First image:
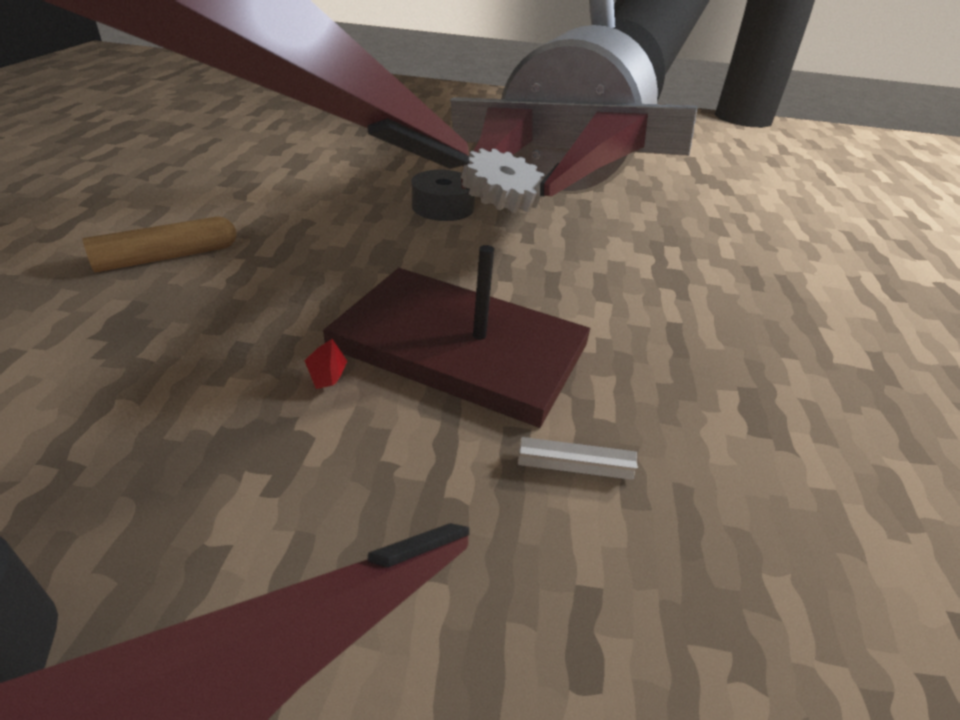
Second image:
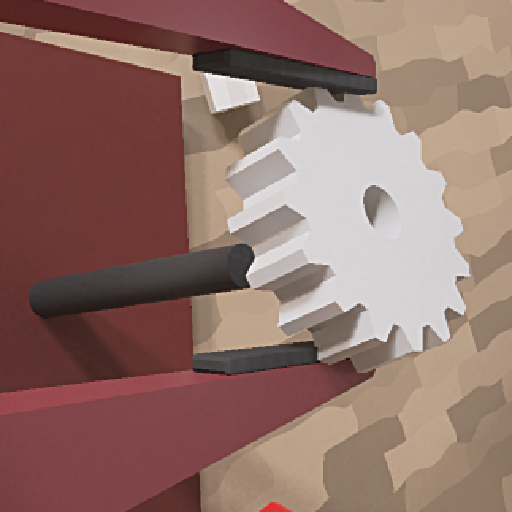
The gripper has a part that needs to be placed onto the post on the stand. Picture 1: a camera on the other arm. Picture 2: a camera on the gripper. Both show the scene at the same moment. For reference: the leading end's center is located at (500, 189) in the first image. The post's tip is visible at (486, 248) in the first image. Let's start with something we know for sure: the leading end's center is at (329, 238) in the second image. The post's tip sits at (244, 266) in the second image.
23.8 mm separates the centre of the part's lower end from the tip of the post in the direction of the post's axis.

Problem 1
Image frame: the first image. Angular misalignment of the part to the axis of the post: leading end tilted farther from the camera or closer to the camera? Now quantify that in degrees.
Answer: Farther, 4.6°
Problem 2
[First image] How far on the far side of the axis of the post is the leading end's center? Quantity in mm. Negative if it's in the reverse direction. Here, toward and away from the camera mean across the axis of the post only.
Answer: 8
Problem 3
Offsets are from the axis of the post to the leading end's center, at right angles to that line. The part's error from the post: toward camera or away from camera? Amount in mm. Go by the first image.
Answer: Away from camera, 8 mm.
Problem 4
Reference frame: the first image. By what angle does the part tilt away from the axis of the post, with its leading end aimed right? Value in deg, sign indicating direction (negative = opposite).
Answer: -12.3
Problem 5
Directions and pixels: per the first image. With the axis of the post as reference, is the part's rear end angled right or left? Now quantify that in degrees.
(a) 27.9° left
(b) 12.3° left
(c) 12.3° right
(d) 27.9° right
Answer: c
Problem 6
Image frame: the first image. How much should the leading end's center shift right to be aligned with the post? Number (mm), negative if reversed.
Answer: -4
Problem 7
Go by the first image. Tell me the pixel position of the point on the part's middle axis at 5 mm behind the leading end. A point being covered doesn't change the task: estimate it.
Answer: (504, 178)
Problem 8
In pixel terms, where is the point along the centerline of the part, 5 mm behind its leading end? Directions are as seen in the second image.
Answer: (359, 223)
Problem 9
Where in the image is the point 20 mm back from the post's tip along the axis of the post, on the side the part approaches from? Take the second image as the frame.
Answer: (351, 248)
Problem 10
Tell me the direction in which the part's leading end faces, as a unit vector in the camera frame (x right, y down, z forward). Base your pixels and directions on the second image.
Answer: [-0.76, 0.35, 0.54]
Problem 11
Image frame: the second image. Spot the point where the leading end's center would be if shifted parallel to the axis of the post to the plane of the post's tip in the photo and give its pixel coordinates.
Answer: (197, 261)
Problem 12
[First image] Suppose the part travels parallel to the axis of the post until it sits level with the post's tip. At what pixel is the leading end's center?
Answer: (496, 240)
